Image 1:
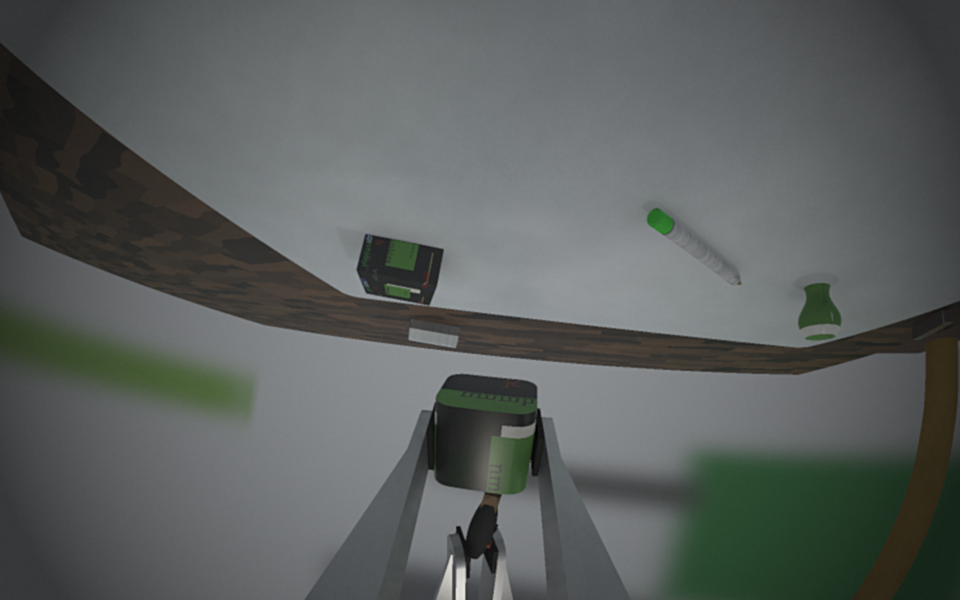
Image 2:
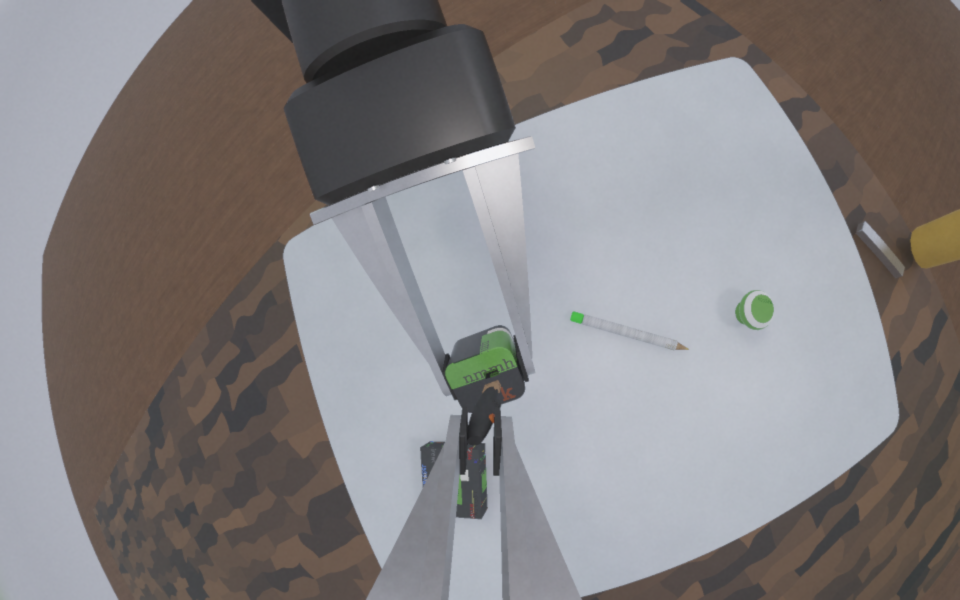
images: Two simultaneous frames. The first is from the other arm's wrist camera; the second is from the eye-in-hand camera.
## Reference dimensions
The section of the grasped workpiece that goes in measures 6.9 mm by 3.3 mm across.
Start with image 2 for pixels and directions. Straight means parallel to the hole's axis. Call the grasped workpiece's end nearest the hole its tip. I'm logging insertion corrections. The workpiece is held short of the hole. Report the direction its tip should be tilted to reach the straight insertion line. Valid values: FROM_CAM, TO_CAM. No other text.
FROM_CAM

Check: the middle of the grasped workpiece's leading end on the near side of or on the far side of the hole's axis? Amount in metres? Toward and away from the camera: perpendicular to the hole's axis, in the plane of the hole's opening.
0.0008 m to the far side

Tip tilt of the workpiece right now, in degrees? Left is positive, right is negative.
-8°

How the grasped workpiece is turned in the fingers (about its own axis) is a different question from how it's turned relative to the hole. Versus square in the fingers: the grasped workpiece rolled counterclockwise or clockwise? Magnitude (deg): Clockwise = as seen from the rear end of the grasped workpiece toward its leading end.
30° counterclockwise

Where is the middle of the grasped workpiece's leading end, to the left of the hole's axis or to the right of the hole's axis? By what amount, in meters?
0.0012 m right

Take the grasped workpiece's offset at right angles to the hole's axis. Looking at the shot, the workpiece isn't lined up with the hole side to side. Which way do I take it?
Left
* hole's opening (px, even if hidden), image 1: (493, 474)
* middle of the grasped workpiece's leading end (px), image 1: (493, 493)
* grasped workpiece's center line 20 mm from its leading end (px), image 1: (482, 526)
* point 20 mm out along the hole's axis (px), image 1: (489, 511)
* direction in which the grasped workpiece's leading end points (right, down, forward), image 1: [0.21, -0.96, -0.19]
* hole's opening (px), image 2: (491, 373)
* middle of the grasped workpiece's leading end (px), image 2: (493, 385)
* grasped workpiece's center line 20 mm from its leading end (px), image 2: (485, 409)
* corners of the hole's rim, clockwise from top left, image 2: (482, 372), (496, 367), (499, 374), (485, 379)
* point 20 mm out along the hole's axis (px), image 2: (490, 393)
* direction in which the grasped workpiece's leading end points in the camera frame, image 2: [0.19, -0.30, 0.93]
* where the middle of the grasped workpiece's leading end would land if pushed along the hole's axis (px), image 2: (493, 375)
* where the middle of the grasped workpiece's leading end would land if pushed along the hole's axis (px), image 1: (495, 473)
